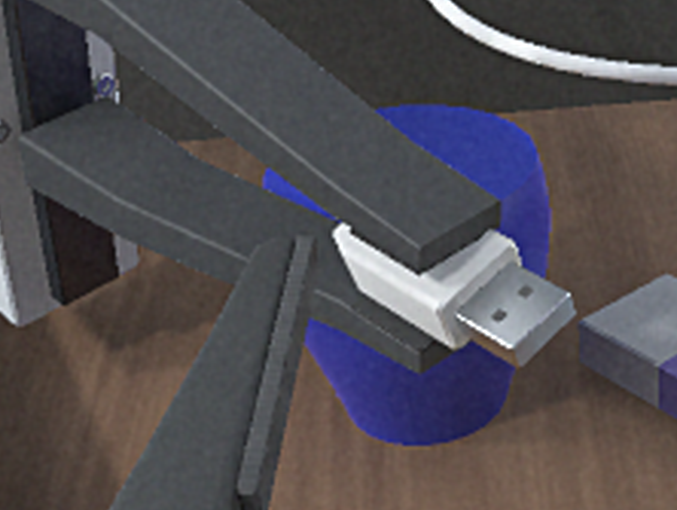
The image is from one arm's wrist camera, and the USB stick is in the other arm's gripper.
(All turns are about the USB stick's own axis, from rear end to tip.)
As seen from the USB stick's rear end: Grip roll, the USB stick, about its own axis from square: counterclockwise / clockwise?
clockwise

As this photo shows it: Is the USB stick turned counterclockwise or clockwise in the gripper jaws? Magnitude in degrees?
counterclockwise, 18°

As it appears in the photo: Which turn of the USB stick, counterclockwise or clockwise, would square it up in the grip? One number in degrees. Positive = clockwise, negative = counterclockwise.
18

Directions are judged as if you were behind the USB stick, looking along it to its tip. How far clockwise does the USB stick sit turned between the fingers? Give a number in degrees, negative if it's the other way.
18
